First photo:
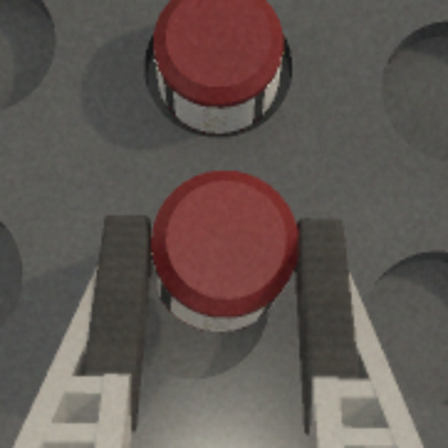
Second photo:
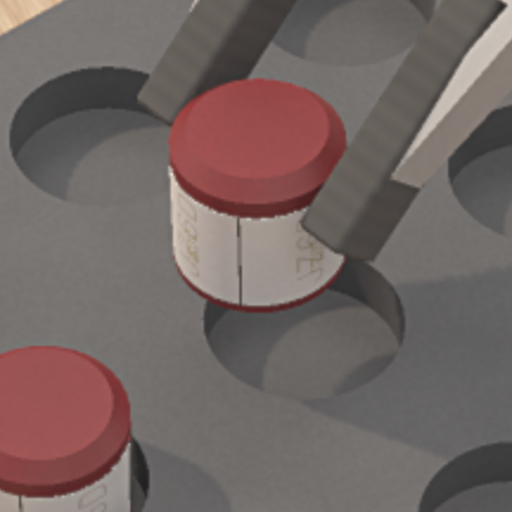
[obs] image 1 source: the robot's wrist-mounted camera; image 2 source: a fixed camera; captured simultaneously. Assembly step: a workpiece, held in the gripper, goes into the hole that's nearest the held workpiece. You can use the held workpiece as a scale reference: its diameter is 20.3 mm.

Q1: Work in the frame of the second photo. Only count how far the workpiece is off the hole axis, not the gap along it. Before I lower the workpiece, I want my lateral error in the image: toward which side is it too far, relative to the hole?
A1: The left.
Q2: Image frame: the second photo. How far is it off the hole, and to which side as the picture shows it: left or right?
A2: 5.5 mm to the left
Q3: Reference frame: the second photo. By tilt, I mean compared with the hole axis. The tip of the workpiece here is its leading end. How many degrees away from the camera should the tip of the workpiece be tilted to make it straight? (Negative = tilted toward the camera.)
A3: 2°
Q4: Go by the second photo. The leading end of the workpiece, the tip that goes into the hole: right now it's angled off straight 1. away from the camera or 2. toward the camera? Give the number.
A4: 2
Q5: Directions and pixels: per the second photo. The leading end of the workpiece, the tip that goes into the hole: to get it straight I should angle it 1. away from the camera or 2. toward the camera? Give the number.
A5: 1
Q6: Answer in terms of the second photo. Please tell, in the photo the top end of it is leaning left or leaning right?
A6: left
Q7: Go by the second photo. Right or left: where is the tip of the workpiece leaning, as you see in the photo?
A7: right
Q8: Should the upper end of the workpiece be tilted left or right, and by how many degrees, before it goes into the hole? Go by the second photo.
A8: Right, 2 degrees
